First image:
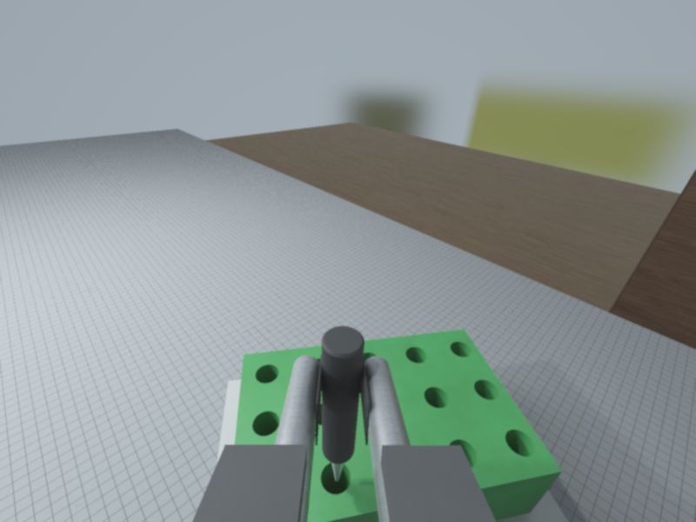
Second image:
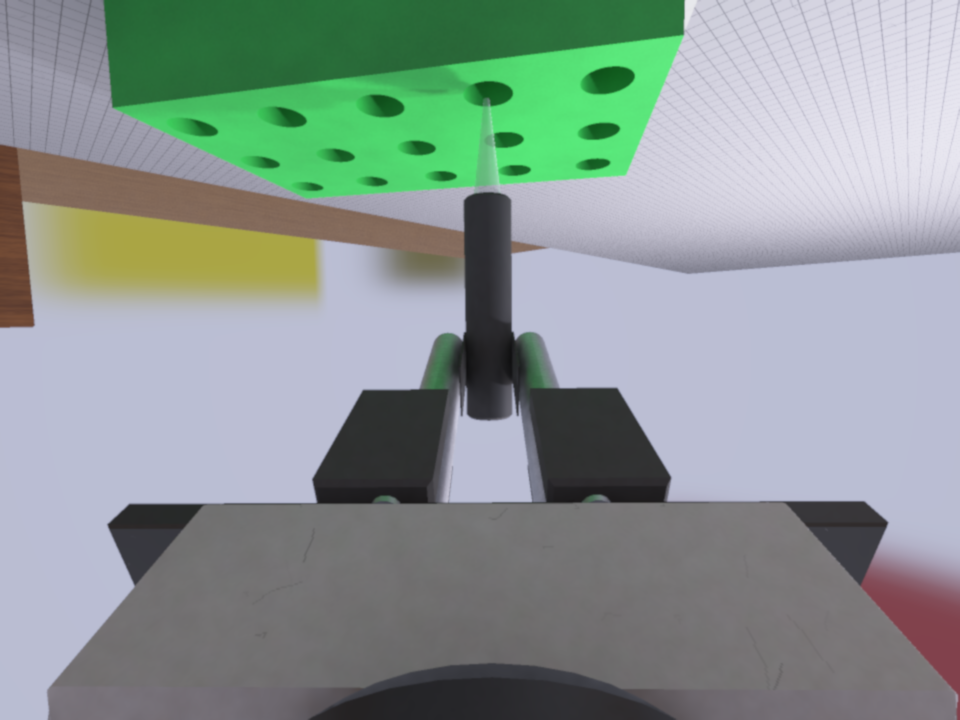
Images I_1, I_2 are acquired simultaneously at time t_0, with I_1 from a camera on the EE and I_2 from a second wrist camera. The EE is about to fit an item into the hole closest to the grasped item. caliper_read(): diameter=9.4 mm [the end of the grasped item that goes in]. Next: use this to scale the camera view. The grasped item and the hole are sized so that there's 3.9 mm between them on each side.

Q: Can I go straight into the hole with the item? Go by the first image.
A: Yes. It's lined up and straight, so guide it straight in.
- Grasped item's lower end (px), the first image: (336, 479)
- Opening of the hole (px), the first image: (335, 477)
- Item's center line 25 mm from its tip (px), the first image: (338, 455)
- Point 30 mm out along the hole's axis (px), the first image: (336, 449)
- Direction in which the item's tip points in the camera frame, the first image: [-0.04, 0.85, 0.53]
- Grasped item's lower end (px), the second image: (486, 99)
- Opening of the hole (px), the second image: (488, 94)
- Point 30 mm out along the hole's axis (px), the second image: (489, 184)
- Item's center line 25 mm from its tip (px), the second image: (487, 175)
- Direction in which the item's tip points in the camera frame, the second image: [-0.01, -1.00, -0.09]
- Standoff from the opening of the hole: 2.6 mm
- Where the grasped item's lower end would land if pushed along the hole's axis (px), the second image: (486, 91)
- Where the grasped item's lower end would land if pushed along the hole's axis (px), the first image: (336, 481)
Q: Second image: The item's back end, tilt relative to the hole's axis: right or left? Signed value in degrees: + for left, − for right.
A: 0
